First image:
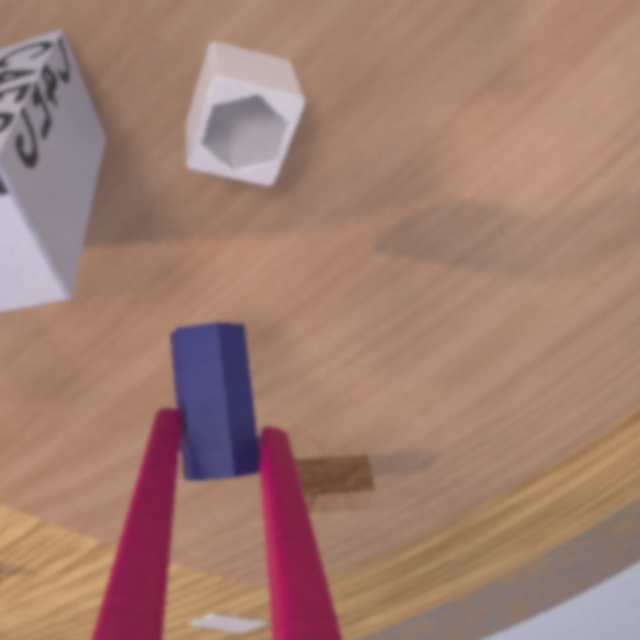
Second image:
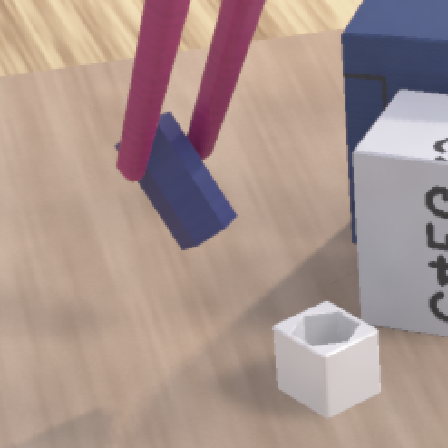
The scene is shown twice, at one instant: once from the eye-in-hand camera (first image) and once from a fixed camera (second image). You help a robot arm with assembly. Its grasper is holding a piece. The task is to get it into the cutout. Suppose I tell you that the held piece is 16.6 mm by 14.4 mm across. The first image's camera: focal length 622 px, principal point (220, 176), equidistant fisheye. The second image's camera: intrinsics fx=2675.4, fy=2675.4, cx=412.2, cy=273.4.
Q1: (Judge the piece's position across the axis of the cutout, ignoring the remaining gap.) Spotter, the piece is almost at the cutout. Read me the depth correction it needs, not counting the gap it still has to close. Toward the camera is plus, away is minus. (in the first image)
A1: +39.9 mm

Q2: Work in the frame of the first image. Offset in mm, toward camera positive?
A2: -39.9 mm

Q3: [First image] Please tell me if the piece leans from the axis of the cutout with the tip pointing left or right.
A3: left

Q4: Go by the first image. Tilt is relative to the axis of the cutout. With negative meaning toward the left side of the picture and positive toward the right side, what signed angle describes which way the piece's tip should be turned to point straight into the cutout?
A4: +2°

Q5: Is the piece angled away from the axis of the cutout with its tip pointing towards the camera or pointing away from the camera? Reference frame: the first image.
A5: towards

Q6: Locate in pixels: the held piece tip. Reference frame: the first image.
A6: (206, 329)

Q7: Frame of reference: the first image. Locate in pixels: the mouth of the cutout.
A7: (244, 134)

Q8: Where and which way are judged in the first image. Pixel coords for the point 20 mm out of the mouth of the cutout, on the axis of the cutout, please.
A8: (254, 195)

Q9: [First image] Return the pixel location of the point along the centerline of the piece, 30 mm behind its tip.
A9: (221, 469)

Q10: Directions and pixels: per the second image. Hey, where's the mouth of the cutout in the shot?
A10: (325, 327)

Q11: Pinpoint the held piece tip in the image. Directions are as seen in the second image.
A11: (209, 233)

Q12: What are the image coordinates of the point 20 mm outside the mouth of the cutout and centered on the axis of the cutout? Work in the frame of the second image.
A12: (321, 257)

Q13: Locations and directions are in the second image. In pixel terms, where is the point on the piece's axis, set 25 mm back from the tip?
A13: (156, 150)

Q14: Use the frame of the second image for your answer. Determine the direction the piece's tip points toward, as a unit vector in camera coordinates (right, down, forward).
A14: [0.52, 0.83, 0.21]

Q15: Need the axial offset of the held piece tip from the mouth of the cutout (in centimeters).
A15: 1.15 cm

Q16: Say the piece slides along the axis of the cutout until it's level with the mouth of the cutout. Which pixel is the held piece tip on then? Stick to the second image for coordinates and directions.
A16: (213, 272)

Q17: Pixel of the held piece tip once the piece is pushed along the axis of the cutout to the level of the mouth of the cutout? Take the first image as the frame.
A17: (205, 292)

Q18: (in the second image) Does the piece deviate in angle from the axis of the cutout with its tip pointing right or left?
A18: right

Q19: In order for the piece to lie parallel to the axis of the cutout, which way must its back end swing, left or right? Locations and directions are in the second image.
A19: right
